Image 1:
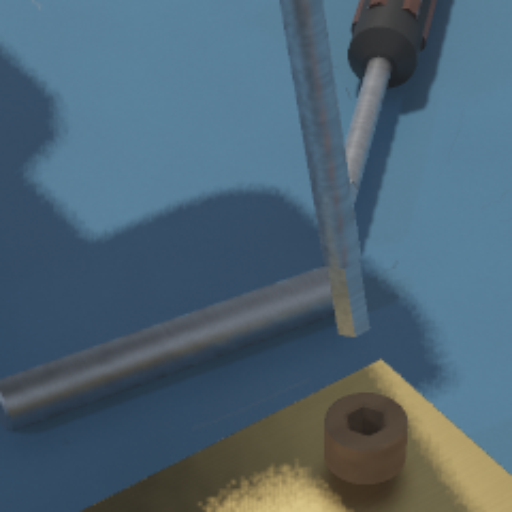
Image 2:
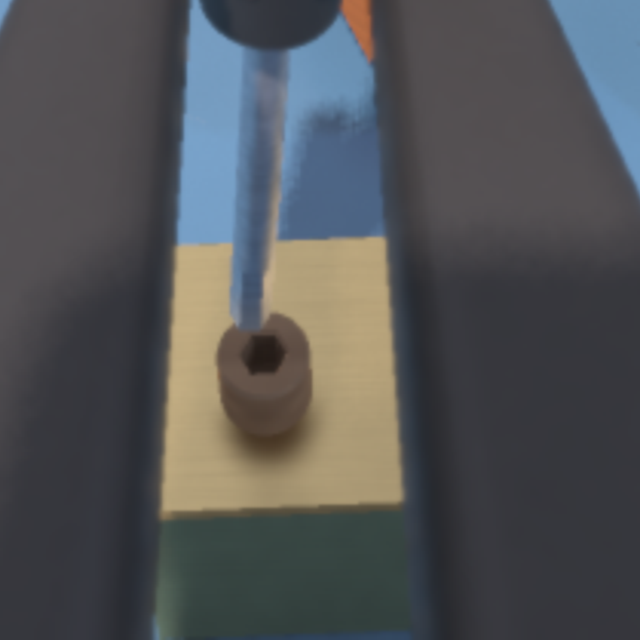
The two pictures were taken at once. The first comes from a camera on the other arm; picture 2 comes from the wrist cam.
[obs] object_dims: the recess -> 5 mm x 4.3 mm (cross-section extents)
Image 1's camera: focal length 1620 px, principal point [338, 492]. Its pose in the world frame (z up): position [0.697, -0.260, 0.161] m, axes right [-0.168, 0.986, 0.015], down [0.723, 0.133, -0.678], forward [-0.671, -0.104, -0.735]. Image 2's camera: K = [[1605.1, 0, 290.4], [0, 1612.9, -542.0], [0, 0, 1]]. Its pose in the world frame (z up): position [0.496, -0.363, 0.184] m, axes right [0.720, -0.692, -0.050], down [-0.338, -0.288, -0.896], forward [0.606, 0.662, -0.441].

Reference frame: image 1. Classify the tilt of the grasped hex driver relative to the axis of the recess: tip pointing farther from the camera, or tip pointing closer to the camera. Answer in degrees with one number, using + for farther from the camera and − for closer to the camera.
-1

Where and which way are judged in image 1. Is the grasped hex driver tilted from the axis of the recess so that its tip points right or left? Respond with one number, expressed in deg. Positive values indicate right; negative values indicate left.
+8

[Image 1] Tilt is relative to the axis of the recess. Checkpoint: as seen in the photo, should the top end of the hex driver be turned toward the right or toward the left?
right

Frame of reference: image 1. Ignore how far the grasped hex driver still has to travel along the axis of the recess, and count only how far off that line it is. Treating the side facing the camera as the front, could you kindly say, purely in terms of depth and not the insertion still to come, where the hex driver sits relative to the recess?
Behind it

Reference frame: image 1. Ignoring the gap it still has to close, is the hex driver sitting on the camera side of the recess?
No
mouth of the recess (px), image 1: [366, 419]
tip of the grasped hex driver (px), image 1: [353, 327]
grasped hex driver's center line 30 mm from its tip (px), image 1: [316, 98]
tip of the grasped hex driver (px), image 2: [249, 313]
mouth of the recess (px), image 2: [263, 352]
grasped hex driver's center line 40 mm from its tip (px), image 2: [266, 50]
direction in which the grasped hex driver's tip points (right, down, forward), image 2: [-0.05, 0.84, 0.53]
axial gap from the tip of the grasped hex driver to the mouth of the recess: 11.2 mm
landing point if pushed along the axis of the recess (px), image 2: [256, 387]
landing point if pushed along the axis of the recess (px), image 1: [351, 398]
